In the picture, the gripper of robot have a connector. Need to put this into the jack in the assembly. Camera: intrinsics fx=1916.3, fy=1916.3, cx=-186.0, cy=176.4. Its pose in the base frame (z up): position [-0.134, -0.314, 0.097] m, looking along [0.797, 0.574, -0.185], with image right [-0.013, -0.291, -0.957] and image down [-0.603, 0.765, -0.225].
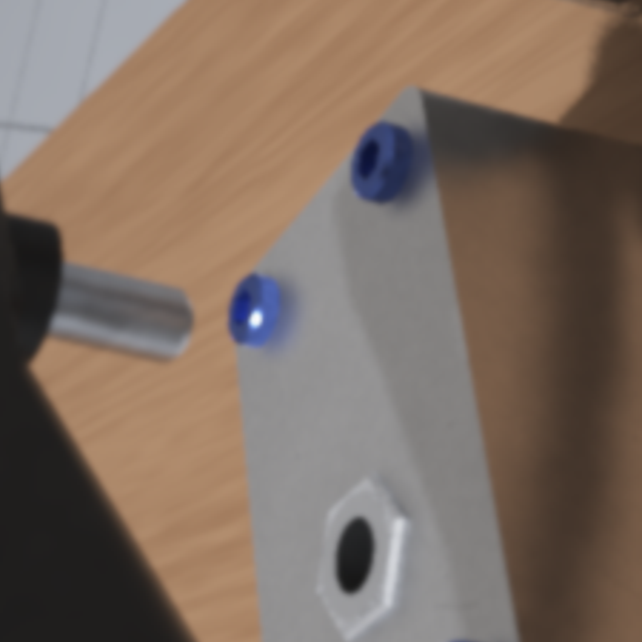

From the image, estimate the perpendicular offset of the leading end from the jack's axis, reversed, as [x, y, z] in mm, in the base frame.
[-1.1, 16.9, 0.0]
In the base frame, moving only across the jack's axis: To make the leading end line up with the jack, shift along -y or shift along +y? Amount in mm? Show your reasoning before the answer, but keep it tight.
Move toward the bottom of the picture ≈ 13.5 mm, along [-0.65, 0.76, 0.00]
Move to the far side ≈ 10.2 mm, along [0.76, 0.65, 0.00]
y: 13.5 × 0.76 + 10.2 × 0.65 = 16.9 mm
=> 16.9 mm +y
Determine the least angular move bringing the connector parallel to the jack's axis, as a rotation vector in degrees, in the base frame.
[0, 0, 0]
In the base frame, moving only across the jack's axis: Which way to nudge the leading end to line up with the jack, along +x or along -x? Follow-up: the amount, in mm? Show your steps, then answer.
Move toward the bottom of the picture ≈ 13.5 mm, along [-0.65, 0.76, 0.00]
Move to the far side ≈ 10.2 mm, along [0.76, 0.65, 0.00]
x: 13.5 × -0.65 + 10.2 × 0.76 = -1.0 mm
=> 1.0 mm -x
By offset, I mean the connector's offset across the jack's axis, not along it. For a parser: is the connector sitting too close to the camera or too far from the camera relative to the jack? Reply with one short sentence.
It is too close to the camera.
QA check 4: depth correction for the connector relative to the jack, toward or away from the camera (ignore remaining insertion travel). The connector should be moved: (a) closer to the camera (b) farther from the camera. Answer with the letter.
b
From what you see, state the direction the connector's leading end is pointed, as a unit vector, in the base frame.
[0.00, 0.00, -1.00]
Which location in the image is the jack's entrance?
x=354, y=555
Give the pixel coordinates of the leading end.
x=181, y=328
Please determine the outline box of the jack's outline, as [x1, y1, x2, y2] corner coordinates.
[335, 516, 375, 595]
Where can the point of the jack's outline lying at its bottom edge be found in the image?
x=347, y=594
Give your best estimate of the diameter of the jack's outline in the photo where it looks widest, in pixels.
79
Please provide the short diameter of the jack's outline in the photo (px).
39
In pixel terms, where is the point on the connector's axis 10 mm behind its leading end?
x=48, y=298
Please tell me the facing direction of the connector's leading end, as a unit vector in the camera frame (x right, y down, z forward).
[0.96, 0.22, 0.19]
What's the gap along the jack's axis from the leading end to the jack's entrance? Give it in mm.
21.6 mm
